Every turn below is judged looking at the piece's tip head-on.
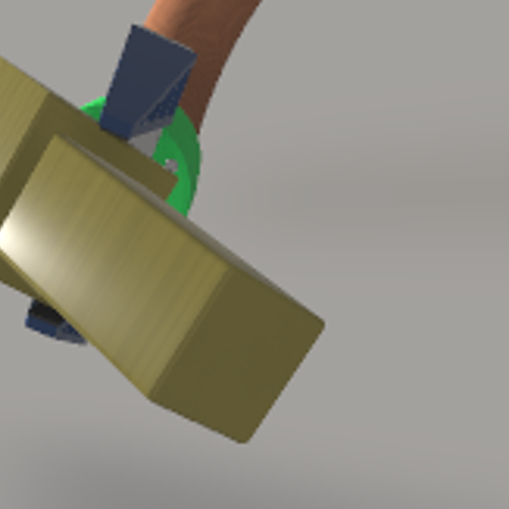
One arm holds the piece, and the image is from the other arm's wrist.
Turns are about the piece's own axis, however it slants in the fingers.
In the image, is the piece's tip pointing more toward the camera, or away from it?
Toward

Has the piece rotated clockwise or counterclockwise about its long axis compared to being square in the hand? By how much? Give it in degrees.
Clockwise, 12°

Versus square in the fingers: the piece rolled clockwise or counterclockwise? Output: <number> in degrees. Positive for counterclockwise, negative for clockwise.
-12
